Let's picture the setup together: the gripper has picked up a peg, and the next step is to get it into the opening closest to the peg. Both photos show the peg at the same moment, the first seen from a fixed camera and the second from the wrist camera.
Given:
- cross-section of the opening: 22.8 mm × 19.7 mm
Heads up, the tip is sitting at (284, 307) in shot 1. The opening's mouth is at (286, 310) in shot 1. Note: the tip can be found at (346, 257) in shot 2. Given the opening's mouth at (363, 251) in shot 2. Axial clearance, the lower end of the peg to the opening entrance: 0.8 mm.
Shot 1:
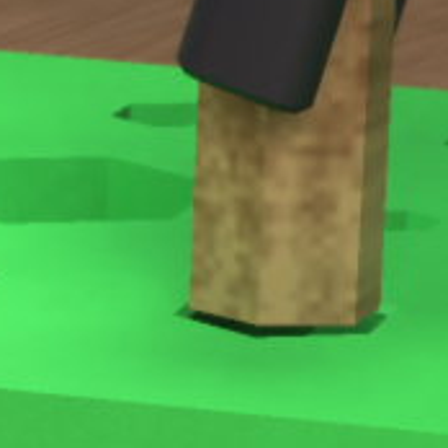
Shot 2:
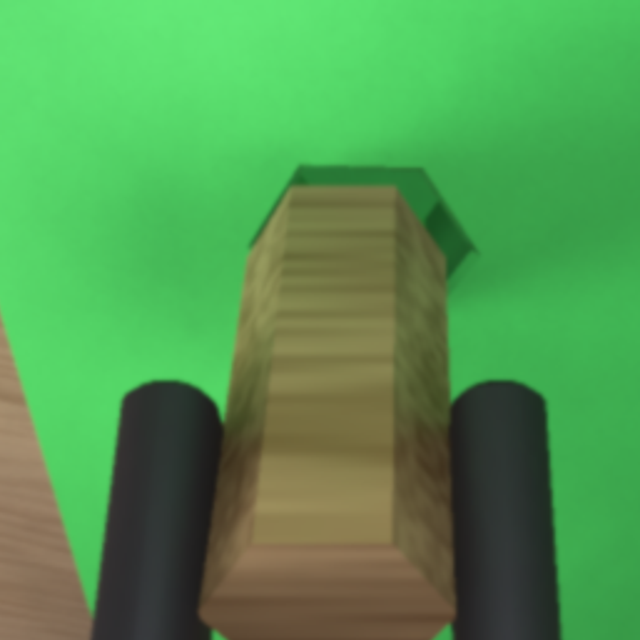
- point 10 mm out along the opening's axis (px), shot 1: (289, 218)
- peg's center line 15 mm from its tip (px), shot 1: (291, 168)
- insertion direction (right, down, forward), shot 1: [-0.04, 0.97, 0.25]
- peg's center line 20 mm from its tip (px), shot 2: (339, 391)
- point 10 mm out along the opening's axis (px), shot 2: (355, 313)
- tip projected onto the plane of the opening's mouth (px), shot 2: (346, 253)
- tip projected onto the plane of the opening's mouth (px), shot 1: (284, 314)

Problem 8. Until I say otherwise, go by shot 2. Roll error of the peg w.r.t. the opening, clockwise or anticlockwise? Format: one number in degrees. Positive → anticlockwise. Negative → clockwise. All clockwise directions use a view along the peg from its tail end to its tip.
0

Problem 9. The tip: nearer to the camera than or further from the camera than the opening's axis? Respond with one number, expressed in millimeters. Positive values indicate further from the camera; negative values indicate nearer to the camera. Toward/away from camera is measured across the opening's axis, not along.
0.6

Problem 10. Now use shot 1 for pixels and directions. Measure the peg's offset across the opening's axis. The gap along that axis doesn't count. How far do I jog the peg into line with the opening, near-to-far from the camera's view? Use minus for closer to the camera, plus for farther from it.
+1.8 mm
